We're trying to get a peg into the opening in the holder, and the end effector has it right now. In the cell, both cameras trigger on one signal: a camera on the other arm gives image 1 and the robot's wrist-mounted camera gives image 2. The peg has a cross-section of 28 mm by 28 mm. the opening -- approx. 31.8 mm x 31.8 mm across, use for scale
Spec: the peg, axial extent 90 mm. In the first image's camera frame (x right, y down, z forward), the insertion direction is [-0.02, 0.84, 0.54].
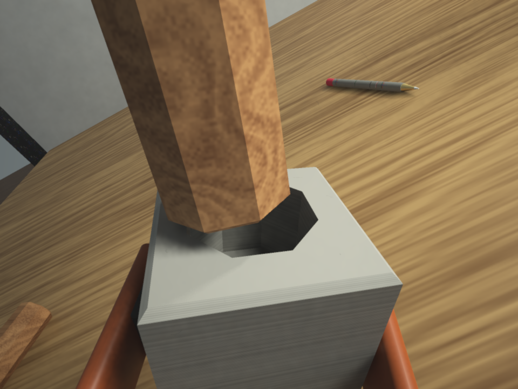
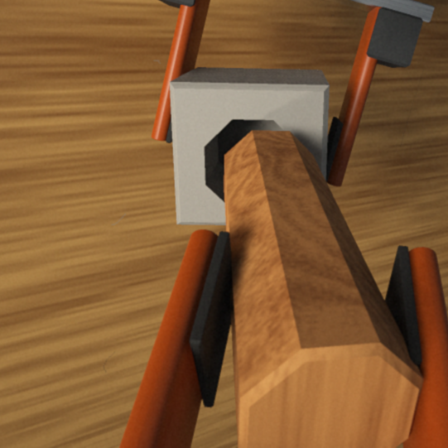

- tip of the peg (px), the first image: (229,199)
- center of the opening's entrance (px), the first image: (250,210)
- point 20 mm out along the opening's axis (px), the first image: (251,136)
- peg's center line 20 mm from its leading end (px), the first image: (210,119)
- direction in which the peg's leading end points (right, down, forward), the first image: [0.16, 0.88, 0.46]
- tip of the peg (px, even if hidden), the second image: (268,170)
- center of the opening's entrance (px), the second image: (253,166)
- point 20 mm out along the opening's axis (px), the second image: (247,187)
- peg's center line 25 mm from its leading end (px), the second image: (278,208)
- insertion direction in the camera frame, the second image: [-0.02, -0.26, 0.96]
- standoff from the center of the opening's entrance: 4.0 mm
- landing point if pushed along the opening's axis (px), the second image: (268,166)
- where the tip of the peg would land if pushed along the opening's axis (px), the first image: (230,213)
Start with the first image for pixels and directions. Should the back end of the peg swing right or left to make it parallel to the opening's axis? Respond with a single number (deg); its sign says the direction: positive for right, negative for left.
10
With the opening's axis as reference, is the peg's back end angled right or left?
left
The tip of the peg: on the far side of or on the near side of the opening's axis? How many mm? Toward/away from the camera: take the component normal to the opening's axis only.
0.9 mm to the near side
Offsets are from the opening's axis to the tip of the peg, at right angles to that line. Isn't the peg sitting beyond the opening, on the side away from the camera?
No
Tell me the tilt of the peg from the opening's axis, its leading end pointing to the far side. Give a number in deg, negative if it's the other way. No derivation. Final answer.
-6
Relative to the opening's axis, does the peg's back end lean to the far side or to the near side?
far side
